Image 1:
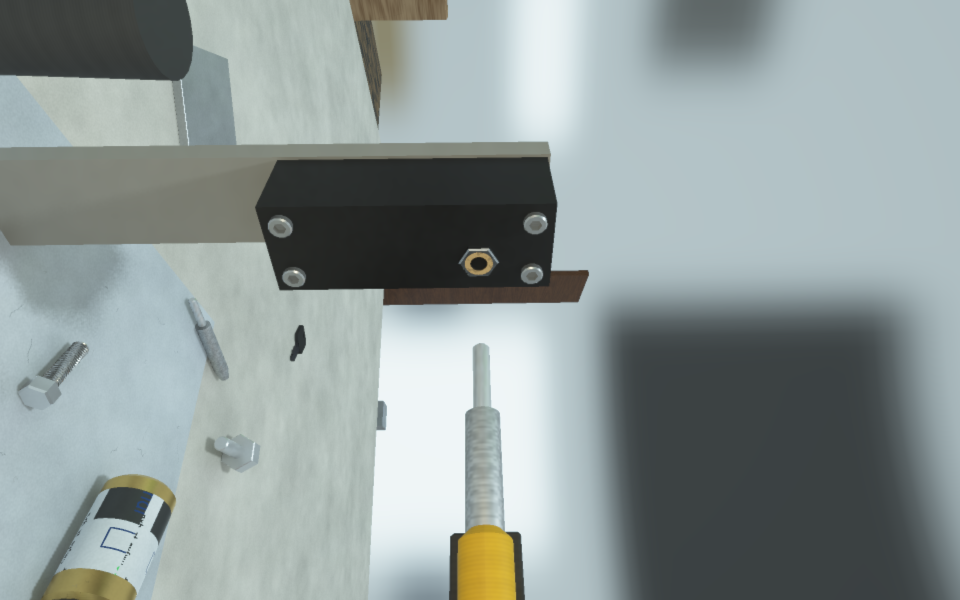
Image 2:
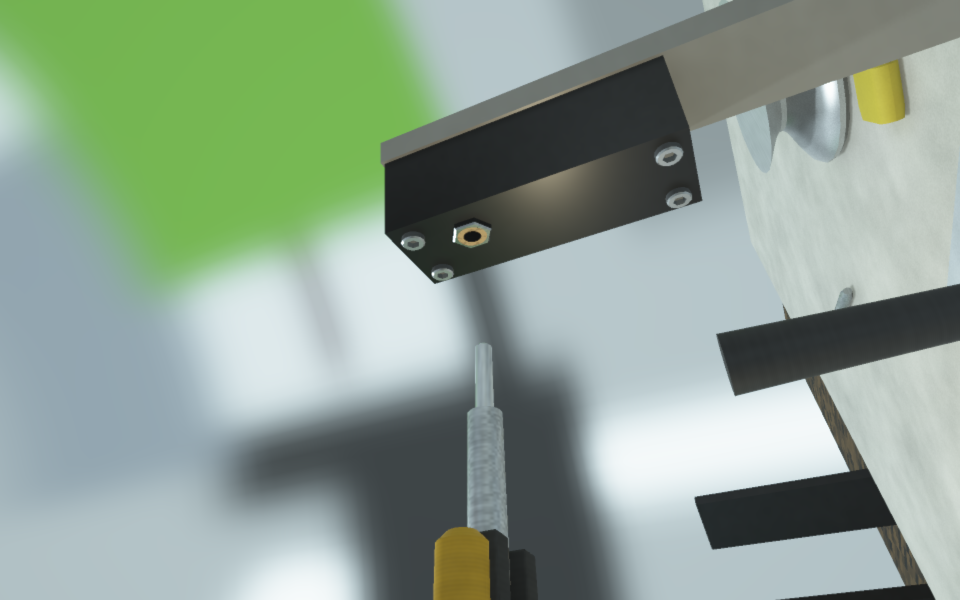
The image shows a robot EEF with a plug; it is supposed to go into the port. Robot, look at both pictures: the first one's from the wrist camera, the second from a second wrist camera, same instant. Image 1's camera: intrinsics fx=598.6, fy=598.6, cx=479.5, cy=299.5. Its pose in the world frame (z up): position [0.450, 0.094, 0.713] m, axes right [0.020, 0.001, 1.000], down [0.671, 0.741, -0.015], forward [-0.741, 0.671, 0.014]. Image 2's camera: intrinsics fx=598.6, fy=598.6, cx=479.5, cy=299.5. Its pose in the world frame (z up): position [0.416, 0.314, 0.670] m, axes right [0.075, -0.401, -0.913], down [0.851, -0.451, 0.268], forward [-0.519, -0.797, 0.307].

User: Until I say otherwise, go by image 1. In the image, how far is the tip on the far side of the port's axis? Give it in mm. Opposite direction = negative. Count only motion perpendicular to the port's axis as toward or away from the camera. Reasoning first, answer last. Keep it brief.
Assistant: Image 1: tip at (480, 346), port at (478, 263)
Image 2: tip at (483, 346), port at (472, 236)
Let g be the gap along the axis, d the offset away from image 1's camera, and s the offset to the right in image 1
s ≈ -0.1 mm
In image 1 it looks 19.4 mm out along the axis: 0.62 g + 0.78 d = 19.4
In image 2 it looks 25.7 mm out along the axis: 0.8 g - 0.56 d + 0.23 s = 25.7
Solving: g = 31.8 mm, d = -0.4 mm
Answer: -0.4

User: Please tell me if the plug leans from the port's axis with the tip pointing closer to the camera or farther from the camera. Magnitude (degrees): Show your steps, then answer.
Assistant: Tip at (480, 346)
30 mm back along its center line: (483, 467)
If it were straight, that would be at (484, 456)
The difference has a component of 13.1 px farther from the camera
At about 2.81 px/mm, that's 13.1 / 2.81 = 4.7 mm
Its back end leans asin(4.7 / 30) = 9° that way, so its tip points closer to the camera
Answer: 9° closer

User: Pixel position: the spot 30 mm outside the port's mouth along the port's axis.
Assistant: (481, 342)

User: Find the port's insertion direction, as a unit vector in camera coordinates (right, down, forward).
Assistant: [-0.02, -0.67, 0.75]

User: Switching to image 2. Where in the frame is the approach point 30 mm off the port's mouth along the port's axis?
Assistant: (481, 338)

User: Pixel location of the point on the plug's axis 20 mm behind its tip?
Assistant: (485, 422)

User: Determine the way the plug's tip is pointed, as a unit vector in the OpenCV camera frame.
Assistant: [-0.02, -0.77, 0.63]

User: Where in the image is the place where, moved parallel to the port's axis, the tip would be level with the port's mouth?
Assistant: (473, 237)

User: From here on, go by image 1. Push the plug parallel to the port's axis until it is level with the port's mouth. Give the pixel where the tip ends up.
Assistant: (478, 262)
